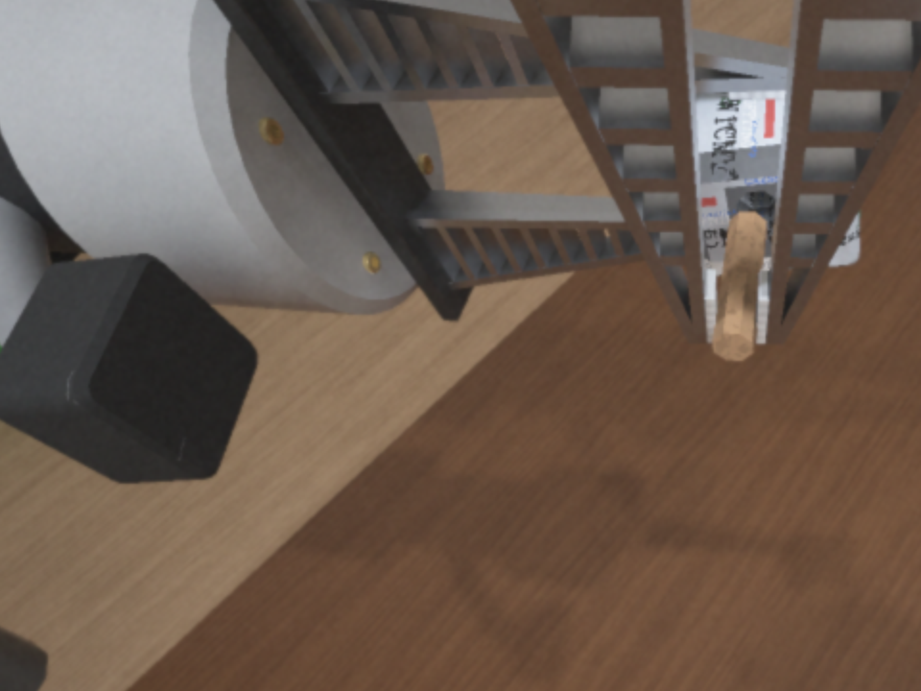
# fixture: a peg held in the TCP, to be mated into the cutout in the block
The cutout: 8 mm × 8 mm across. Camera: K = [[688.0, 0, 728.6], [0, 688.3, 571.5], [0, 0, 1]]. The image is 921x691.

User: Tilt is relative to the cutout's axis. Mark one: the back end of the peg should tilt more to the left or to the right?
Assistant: right

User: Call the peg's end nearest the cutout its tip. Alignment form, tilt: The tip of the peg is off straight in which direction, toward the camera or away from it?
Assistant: The tip is off straight by 1.8° toward the camera.

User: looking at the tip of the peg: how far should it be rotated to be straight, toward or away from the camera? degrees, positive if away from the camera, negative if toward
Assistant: +1.8°

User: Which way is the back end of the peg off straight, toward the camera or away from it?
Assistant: Away from the camera, by 1.8°.

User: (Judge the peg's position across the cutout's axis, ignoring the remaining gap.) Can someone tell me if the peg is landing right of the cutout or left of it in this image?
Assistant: It's landing left of it.
